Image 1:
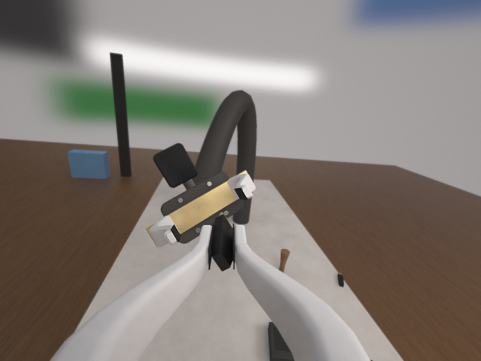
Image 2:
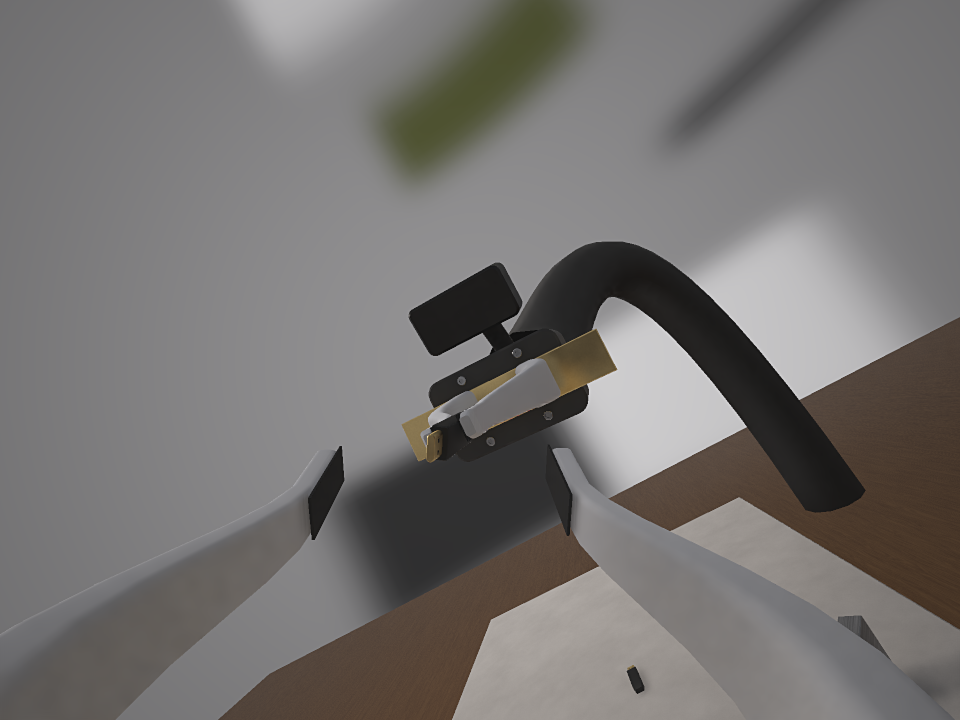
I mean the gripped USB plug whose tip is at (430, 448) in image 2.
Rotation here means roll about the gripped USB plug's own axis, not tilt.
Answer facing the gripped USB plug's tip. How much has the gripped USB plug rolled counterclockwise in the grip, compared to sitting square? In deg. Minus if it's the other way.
-30
